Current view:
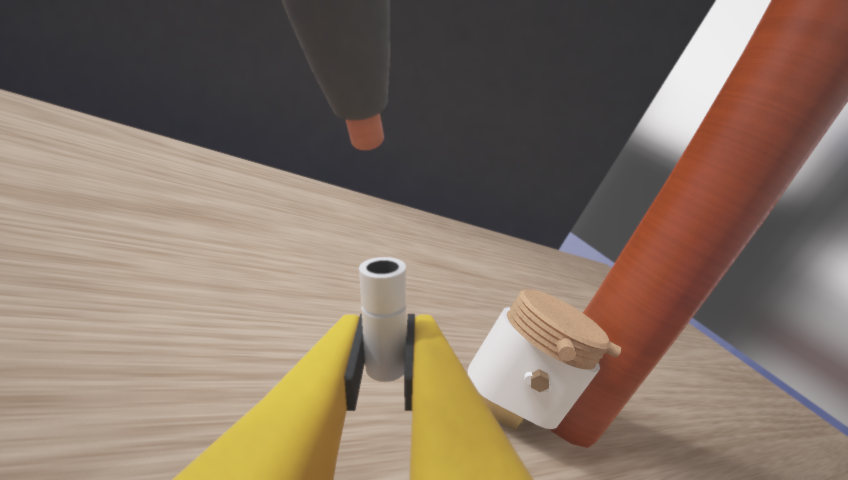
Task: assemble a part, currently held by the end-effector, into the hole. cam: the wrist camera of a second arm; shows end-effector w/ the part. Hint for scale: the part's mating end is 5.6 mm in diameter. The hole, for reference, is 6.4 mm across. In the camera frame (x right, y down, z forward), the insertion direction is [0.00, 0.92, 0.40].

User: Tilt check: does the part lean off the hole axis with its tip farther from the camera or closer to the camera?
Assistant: Farther
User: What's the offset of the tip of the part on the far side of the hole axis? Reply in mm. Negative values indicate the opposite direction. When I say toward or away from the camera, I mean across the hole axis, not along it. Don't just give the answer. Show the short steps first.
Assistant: Tip at [367, 140], hole at [382, 266]
Gap along the axis ≈ 25.0 mm
Pushed straight in, it lands at [374, 270]
Its miss has a component of 3.2 px closer to the camera
Scale that way ≈ 2.25 px/mm
Offset = 3.2 / 2.25 = 1.4 mm
Answer: -1.4
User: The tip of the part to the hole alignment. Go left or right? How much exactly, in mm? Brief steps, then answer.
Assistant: Tip at [367, 140], hole at [382, 266]
Gap along the axis ≈ 25.0 mm
Pushed straight in, it lands at [374, 270]
Its miss has a component of 8.7 px left
Scale that way ≈ 5.13 px/mm
Offset = 8.7 / 5.13 = 1.7 mm
Answer: Right, 1.7 mm
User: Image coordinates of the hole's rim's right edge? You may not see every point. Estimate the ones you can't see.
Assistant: [398, 266]
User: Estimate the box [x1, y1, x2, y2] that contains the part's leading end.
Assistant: [351, 130, 383, 150]
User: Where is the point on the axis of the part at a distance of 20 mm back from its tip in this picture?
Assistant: [342, 20]
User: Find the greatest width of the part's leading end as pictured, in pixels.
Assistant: 33 px
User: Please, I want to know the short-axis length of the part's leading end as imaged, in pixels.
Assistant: 20 px
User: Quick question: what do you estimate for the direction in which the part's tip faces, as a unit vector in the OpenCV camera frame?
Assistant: [0.08, 0.63, 0.77]
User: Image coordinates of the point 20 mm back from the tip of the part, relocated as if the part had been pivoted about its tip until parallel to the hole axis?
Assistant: [361, 8]
